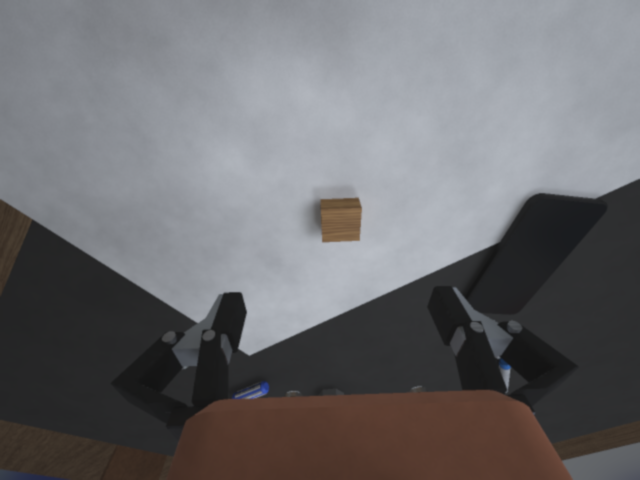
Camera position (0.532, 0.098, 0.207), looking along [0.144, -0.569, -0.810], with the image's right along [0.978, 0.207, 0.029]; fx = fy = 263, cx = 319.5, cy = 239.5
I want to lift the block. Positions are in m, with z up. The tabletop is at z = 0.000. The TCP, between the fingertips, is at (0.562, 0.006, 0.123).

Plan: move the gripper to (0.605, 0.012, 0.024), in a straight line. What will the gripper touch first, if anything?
Nothing

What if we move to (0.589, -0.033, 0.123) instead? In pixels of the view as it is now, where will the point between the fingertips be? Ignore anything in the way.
(365, 350)

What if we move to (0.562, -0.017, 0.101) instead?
(325, 297)

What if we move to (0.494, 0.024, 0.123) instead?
(182, 249)

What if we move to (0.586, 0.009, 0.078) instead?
(370, 246)

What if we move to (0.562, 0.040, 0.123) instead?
(358, 243)

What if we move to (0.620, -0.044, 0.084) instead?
(393, 314)

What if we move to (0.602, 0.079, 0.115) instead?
(492, 162)
